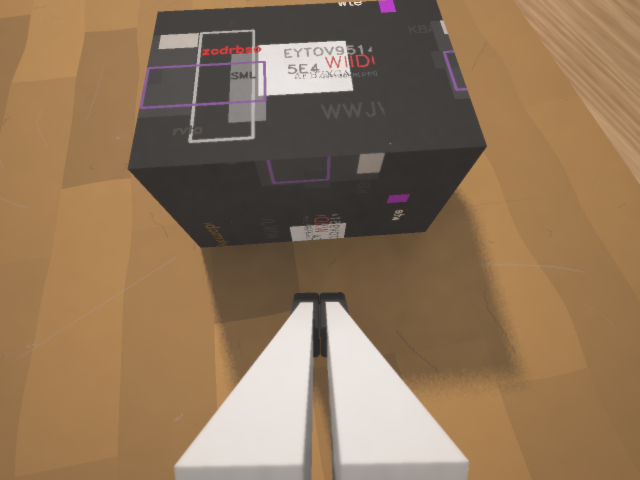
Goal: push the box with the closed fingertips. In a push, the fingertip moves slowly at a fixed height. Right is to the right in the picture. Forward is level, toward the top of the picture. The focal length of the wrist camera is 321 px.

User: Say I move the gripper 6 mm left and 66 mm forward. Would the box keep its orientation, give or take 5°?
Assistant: Yes

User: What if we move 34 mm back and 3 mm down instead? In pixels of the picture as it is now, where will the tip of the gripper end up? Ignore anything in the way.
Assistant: (319, 390)

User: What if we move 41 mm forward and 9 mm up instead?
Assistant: (319, 212)
